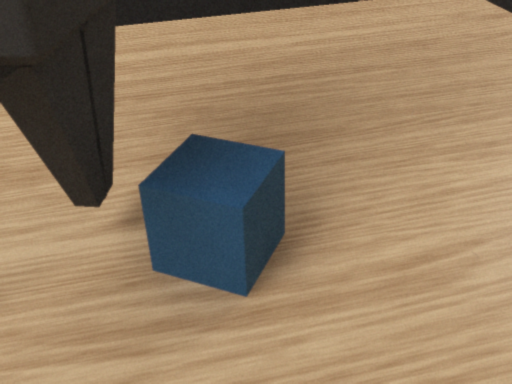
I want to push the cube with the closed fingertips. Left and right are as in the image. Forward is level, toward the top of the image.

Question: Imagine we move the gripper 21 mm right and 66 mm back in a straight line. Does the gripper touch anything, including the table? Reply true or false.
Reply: false
